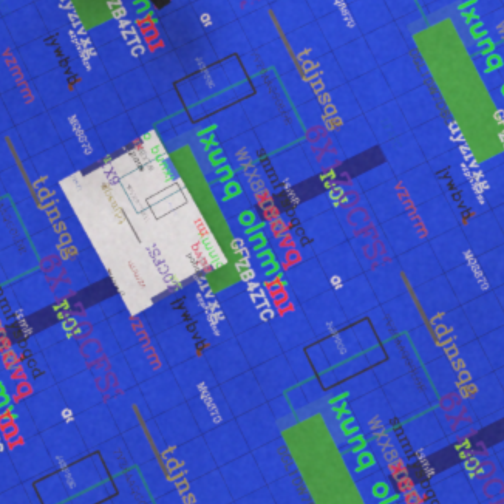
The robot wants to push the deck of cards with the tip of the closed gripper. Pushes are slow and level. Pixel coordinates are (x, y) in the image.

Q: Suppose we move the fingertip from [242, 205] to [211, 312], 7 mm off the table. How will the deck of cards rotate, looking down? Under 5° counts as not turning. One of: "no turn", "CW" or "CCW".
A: CW
